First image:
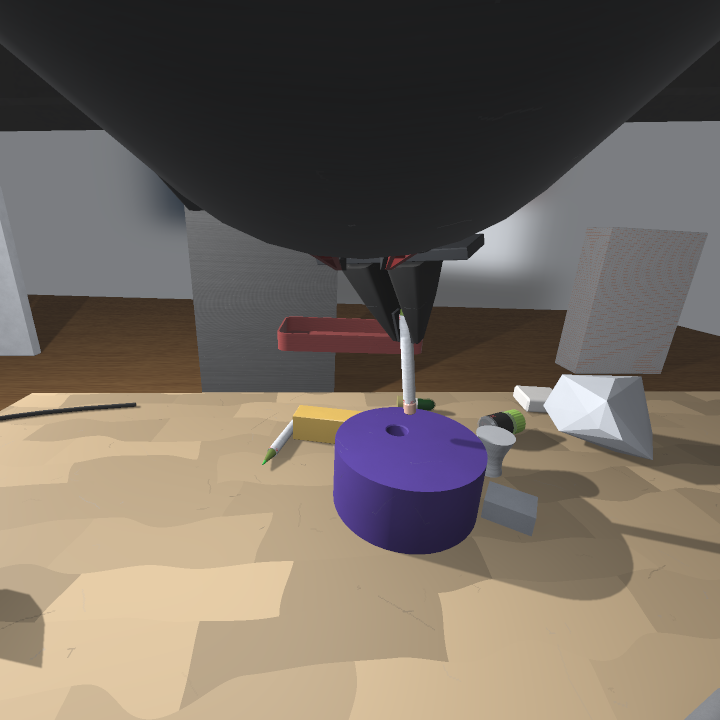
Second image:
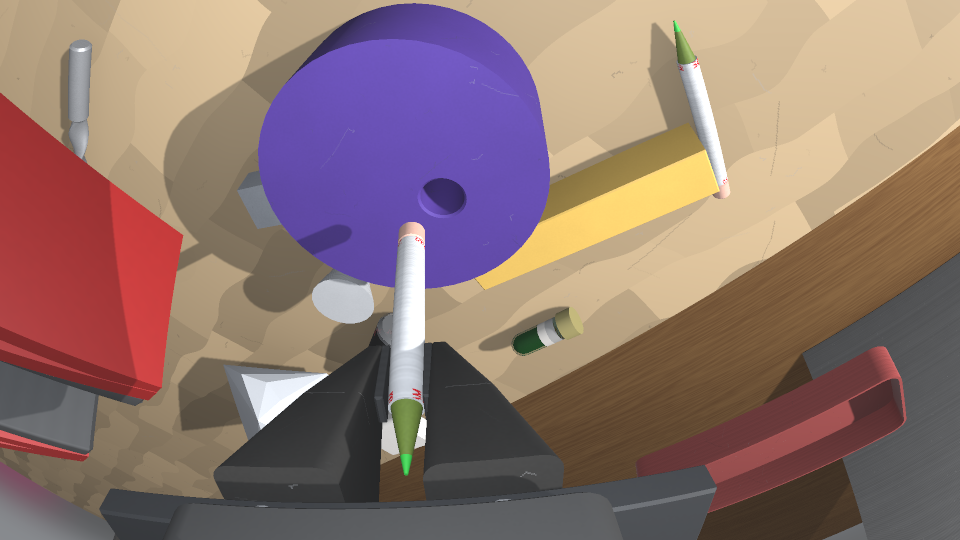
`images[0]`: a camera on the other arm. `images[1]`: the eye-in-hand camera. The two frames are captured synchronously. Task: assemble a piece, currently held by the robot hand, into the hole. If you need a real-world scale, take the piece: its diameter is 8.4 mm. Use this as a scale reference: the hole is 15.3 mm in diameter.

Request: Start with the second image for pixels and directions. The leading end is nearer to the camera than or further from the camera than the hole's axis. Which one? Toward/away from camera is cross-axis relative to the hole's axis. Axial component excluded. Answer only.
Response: further
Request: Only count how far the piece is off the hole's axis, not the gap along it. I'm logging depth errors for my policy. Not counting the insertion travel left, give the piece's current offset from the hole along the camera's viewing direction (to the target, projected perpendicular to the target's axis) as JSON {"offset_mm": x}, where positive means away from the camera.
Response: {"offset_mm": 2.9}
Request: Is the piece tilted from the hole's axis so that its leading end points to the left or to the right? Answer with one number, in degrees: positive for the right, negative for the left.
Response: -5
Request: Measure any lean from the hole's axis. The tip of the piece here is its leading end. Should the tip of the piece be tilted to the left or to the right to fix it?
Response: The tip should be tilted to the right.
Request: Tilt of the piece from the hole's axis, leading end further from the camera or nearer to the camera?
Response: further
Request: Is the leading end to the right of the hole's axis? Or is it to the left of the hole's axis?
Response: left
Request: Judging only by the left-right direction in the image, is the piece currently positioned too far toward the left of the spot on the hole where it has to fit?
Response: Yes
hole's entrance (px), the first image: (397, 430)
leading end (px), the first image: (410, 412)
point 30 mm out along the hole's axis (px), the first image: (400, 391)
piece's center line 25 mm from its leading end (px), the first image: (408, 379)
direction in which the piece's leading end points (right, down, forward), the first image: [0.08, 0.95, 0.30]
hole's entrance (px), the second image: (442, 198)
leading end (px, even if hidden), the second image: (412, 231)
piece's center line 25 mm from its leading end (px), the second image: (410, 280)
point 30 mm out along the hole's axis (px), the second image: (433, 256)
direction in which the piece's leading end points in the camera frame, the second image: [-0.08, -0.62, 0.78]
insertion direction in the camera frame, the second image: [0.03, -0.68, 0.73]
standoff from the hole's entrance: 16.4 mm
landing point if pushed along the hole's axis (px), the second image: (418, 201)
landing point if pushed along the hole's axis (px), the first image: (407, 433)
